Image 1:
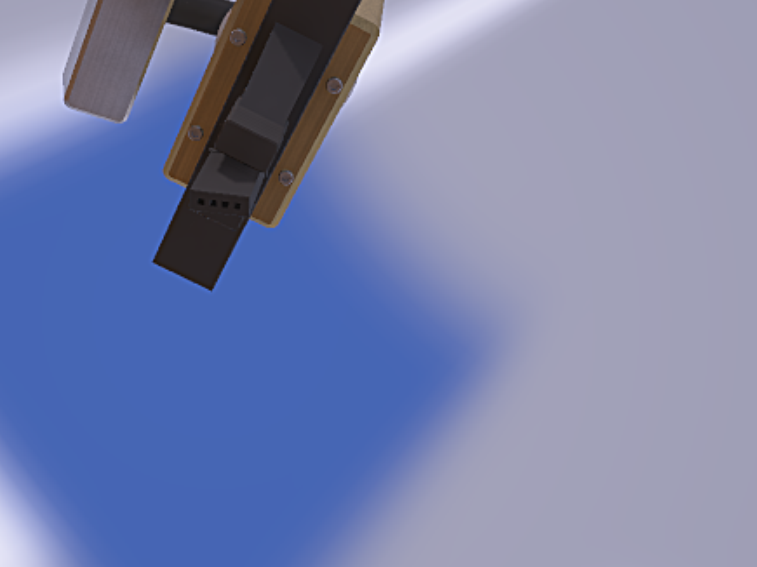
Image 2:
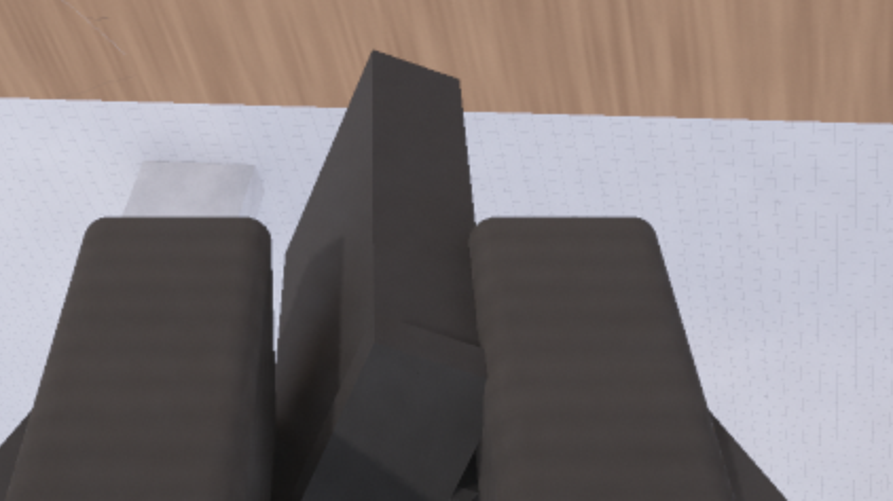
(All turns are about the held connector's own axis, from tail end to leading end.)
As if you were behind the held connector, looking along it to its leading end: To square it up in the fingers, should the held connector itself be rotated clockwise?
No
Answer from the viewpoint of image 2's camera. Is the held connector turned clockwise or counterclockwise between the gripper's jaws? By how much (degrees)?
Clockwise, 21 degrees
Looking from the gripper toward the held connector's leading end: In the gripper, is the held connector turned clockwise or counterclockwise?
Clockwise
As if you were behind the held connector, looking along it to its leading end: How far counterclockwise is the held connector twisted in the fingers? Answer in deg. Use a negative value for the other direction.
-21
